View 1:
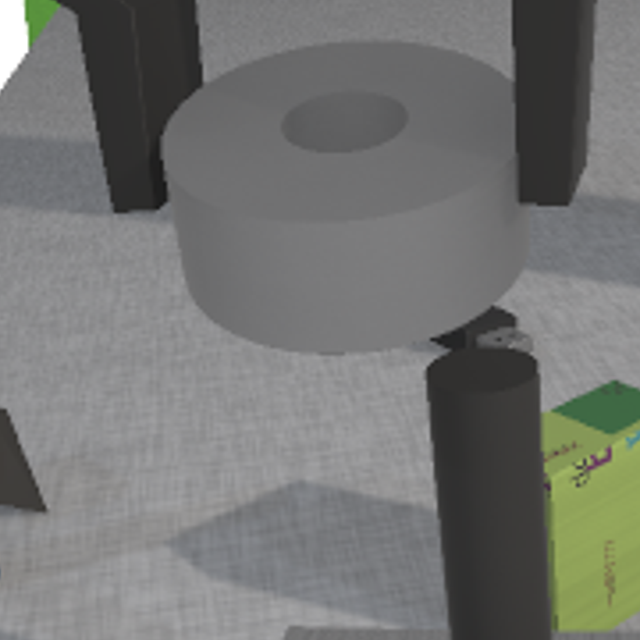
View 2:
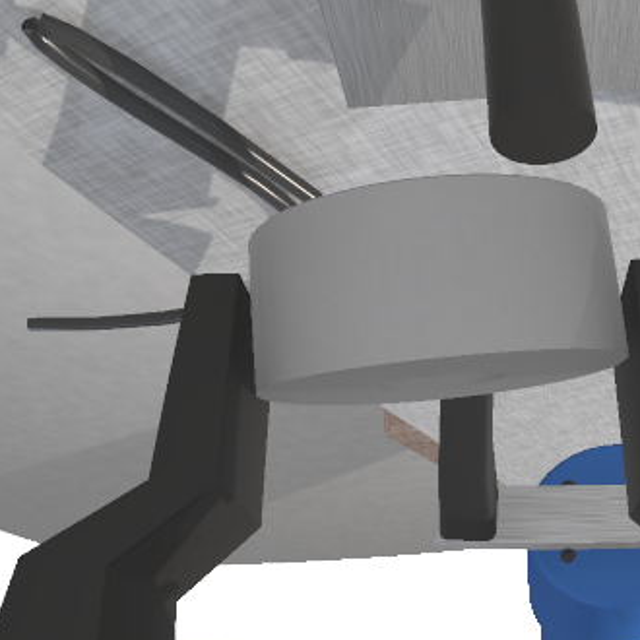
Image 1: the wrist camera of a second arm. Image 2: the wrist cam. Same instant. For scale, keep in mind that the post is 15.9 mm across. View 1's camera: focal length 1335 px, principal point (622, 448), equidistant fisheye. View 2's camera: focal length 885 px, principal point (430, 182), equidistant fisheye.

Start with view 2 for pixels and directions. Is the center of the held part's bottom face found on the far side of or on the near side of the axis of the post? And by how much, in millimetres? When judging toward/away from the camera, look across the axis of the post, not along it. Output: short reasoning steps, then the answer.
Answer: View 2: leading end at (427, 235), post at (543, 133)
View 1: leading end at (355, 246), post at (482, 368)
Let g be the gap along the axis, d the offset away from view 2's camera, and s the offset to the right in view 2
s ≈ -16.9 mm
In view 2 it looks 11.9 mm out along the axis: 0.8 g + 0.6 d + 0.05 s = 11.9
In view 1 it looks 17.9 mm out along the axis: 0.91 g - 0.4 d - 0.07 s = 17.9
Solving: g = 17.5 mm, d = -2.1 mm
So: Near side, 2.1 mm
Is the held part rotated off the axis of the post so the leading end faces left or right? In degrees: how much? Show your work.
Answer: Leading end at (427, 235)
10 mm back along its center line: (435, 309)
If it were straight, that would be at (428, 303)
The difference has a component of 5.1 px right
At about 7.75 px/mm, that's 5.1 / 7.75 = 0.7 mm
Its tail end leans asin(0.7 / 10) = 4° that way, so its leading end points left
So: Left, 4 degrees
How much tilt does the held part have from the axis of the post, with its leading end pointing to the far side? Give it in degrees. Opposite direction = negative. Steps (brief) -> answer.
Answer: If it were straight, the held part would be seen about 59° from end-on
It's seen about 74° from end-on
Its tail end leans 74 - 59 = 15° to the far side, so its leading end points to the near side
So: -15
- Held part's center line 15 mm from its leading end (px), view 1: (347, 151)
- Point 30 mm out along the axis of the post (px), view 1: (469, 159)
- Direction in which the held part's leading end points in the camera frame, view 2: [-0.10, -0.94, 0.33]
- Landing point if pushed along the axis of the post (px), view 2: (426, 131)
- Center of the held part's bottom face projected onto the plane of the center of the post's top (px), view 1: (366, 362)
